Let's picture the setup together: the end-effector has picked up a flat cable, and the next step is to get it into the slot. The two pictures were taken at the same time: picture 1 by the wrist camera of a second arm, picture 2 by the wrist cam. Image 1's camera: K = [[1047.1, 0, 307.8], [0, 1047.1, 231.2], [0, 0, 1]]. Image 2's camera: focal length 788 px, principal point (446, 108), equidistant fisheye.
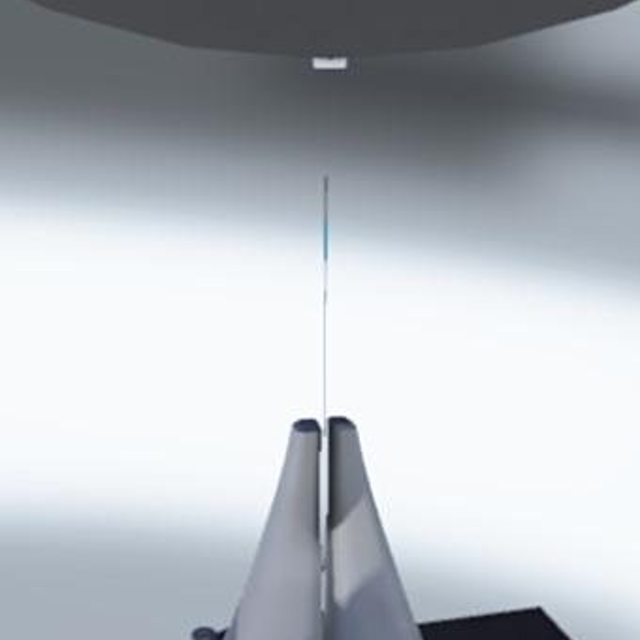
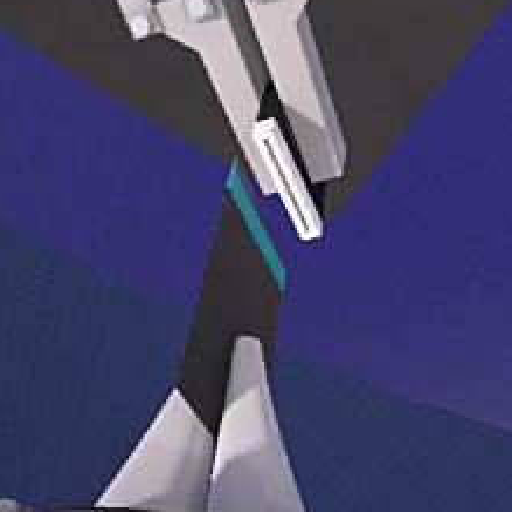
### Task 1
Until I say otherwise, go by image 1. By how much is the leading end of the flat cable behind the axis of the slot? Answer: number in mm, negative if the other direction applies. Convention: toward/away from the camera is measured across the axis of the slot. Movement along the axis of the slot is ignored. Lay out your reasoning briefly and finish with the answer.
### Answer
Image 1: tip at (325, 183), slot at (329, 67)
Image 2: tip at (262, 211), slot at (287, 188)
Let g be the gap along the axis, d the offset away from image 1's camera, and s the offset to the right in image 1
s ≈ -0.6 mm
In image 1 it looks 18.3 mm out along the axis: 1.0 g = 18.3
In image 2 it looks 5.6 mm out along the axis: 0.61 g + 0.69 d - 0.38 s = 5.6
Solving: g = 18.3 mm, d = -8.4 mm
So: -8.4
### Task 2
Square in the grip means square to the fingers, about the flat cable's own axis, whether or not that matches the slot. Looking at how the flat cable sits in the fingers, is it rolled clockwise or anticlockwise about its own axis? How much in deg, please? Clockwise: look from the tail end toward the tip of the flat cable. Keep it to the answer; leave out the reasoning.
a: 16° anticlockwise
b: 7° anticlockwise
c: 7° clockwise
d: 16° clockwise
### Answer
a
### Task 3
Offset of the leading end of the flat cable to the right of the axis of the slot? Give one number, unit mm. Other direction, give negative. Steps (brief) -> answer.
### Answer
Tip at (325, 183), slot at (329, 67)
Gap along the axis ≈ 18.3 mm
Pushed straight in, it lands at (326, 67)
Its miss has a component of 3.5 px to the left
Scale that way ≈ 6.24 px/mm
Offset = 3.5 / 6.24 = 0.6 mm
So: -0.6
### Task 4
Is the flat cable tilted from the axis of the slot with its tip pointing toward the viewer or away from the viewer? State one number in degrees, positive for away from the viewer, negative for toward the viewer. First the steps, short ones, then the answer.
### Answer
Tip at (325, 183)
50 mm back along its center line: (323, 484)
If it were straight, that would be at (324, 482)
The difference has a component of 2.2 px toward the viewer
At about 2.38 px/mm, that's 2.2 / 2.38 = 0.9 mm
Its tail end leans asin(0.9 / 50) = 1° that way, so its tip points away from the viewer
So: 1
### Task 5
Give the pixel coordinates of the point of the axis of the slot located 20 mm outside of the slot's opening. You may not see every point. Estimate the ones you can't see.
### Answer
(329, 188)
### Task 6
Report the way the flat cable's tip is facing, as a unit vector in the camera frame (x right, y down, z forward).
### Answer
[0.00, -0.99, -0.14]
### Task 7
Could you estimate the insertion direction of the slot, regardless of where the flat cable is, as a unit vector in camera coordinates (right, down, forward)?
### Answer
[0.00, -0.99, -0.16]
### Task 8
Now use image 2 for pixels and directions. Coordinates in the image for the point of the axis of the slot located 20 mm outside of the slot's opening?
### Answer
(278, 245)
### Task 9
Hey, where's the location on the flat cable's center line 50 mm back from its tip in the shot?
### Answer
(225, 399)
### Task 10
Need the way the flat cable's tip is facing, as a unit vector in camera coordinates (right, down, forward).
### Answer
[-0.06, -0.51, 0.86]
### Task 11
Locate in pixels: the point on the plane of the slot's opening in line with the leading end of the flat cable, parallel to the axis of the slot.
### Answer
(272, 160)
